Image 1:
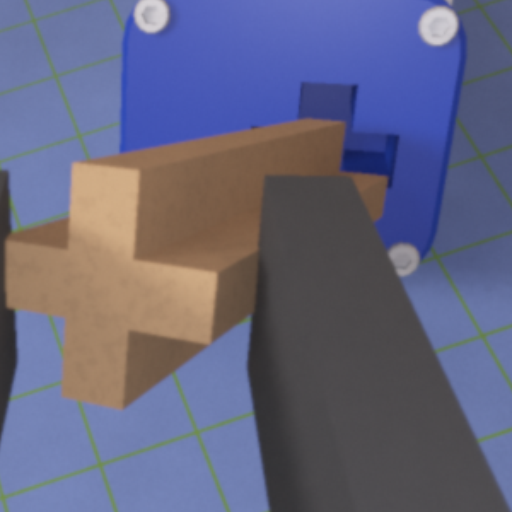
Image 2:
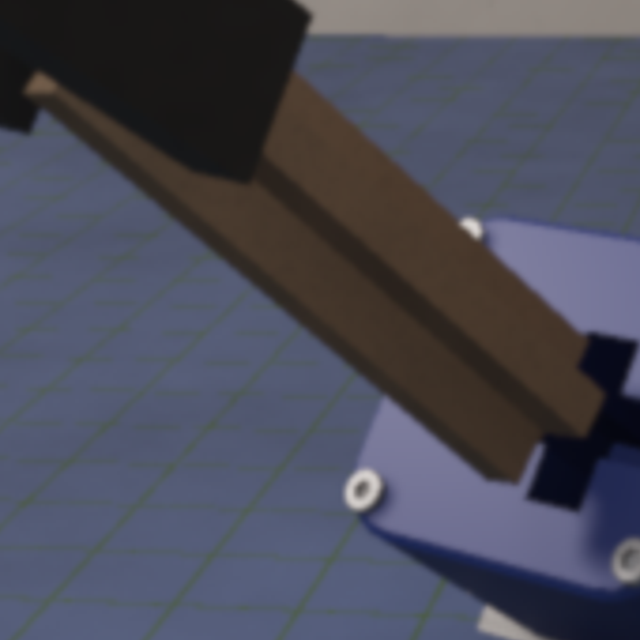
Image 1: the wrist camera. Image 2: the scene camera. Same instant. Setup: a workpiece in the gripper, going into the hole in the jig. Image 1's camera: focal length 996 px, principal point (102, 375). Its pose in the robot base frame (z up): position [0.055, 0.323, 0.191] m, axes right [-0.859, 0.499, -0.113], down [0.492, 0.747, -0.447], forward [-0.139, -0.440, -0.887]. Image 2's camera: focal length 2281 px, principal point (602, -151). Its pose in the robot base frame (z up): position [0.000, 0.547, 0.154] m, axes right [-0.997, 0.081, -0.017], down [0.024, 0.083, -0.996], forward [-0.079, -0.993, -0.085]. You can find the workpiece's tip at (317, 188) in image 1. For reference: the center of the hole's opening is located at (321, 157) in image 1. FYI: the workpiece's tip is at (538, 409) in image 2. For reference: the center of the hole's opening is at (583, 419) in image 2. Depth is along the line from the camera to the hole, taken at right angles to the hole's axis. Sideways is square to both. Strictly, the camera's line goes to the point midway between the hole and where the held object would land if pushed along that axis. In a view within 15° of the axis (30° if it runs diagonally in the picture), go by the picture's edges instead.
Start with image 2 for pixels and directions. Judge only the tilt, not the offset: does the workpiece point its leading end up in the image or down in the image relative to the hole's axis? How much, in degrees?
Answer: 3° down
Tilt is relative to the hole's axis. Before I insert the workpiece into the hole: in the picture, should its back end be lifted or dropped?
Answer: Dropped
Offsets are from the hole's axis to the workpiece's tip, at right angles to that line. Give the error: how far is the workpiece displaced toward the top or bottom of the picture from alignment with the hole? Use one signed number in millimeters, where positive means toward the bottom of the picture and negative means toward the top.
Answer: +2.7 mm
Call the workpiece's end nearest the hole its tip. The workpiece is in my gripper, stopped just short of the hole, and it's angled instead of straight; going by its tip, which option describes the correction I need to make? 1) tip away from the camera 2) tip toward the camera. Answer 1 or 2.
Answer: 1
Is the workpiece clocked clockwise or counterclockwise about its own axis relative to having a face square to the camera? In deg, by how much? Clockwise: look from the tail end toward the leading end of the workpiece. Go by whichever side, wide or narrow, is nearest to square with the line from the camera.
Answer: 22° counterclockwise
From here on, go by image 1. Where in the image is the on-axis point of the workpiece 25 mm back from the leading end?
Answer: (278, 206)
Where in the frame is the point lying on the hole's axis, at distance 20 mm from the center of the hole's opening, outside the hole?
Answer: (319, 187)
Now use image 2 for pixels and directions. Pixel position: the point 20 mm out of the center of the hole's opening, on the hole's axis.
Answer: (512, 364)
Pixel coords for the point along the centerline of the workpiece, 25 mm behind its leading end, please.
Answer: (422, 308)
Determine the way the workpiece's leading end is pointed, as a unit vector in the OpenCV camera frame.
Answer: [0.59, 0.65, 0.48]
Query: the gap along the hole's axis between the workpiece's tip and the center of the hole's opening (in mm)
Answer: 10.7
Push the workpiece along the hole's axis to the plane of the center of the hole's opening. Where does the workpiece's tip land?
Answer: (575, 438)
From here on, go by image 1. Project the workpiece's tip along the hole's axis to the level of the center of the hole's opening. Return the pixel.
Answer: (318, 172)
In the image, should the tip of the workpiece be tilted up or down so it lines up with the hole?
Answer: up
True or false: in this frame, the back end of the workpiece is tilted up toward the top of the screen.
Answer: True
